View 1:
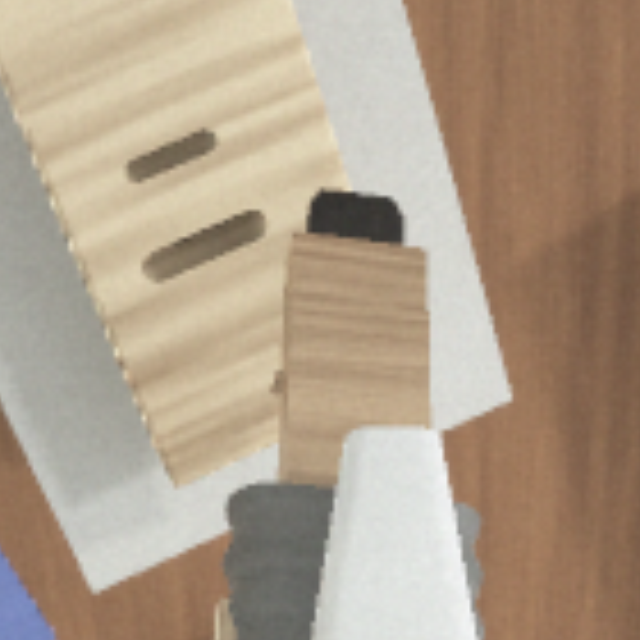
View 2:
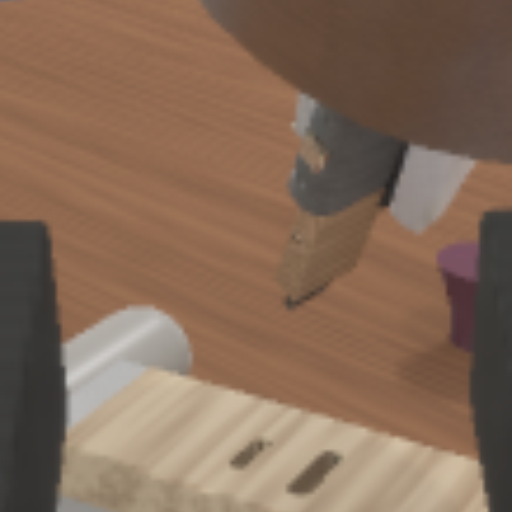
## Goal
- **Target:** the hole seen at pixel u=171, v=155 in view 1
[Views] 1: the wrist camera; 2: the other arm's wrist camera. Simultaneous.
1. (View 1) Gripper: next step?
Swing the held component's rear end 18 degrees to the right and 29 degrees toward the top of the picture, pivoting on its tip. Twist it 23 degrees anticlockwise, as seen from its rear end. Move the held component 11.9 mm to the left and 1.3 mm toward the bottom of the picture. Then slide it straight in.

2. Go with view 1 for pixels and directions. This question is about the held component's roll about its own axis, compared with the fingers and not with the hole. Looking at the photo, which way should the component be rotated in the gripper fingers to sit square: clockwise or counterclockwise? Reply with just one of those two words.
counterclockwise
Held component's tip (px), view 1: [356, 196]
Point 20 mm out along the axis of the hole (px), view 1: [226, 221]
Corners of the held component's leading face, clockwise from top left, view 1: [320, 187], [394, 197], [391, 205], [318, 195]
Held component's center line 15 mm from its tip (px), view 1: [355, 328]
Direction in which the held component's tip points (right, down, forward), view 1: [0.00, -0.88, 0.47]
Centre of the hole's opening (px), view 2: [249, 453]
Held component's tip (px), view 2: [305, 297]
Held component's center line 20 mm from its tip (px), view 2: [333, 225]
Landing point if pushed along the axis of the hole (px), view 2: [297, 424]
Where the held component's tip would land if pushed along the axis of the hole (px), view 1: [282, 129]
